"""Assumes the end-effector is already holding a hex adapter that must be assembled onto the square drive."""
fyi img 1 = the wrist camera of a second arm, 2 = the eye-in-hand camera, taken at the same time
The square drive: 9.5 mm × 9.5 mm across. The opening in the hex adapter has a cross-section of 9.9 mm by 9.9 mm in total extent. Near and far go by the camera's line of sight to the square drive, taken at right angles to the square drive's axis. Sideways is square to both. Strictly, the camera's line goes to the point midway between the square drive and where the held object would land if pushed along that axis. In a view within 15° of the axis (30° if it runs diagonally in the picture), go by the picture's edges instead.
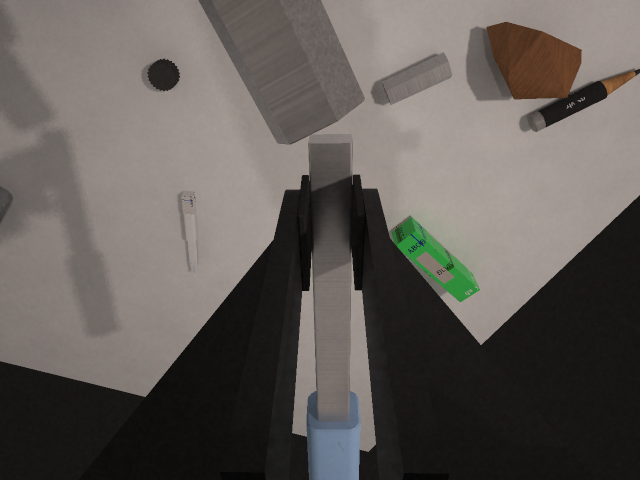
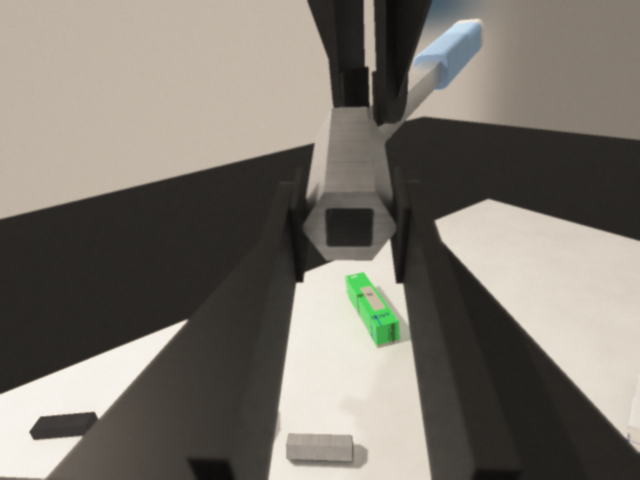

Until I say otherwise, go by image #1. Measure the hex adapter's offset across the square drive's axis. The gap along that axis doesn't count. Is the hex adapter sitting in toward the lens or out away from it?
in
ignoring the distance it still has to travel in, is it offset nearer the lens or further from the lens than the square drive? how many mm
nearer the lens, 6.2 mm
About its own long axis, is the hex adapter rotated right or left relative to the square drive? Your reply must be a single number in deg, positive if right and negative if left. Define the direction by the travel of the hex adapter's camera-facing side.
-8
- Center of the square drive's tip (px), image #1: (330, 138)
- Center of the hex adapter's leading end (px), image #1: (320, 123)
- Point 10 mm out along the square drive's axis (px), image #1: (330, 90)
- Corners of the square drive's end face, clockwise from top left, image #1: (309, 134), (351, 133), (353, 143), (307, 143)
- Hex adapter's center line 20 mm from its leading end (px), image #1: (270, 23)
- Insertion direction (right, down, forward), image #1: [0.02, 0.90, 0.43]
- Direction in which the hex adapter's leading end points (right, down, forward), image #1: [0.46, 0.81, 0.36]
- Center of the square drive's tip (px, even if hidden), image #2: (352, 148)
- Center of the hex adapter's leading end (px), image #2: (349, 135)
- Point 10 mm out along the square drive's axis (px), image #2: (337, 162)
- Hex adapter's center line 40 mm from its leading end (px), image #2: (349, 206)
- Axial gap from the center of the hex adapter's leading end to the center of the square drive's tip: 4.4 mm
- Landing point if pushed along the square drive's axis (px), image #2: (355, 130)
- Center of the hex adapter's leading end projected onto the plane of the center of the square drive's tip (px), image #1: (320, 145)
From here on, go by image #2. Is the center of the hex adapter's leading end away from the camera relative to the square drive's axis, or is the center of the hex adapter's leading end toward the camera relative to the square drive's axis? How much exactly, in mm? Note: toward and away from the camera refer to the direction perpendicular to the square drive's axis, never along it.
Toward, 5.6 mm
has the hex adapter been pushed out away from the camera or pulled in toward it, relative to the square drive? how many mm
pulled in toward the camera, 5.6 mm
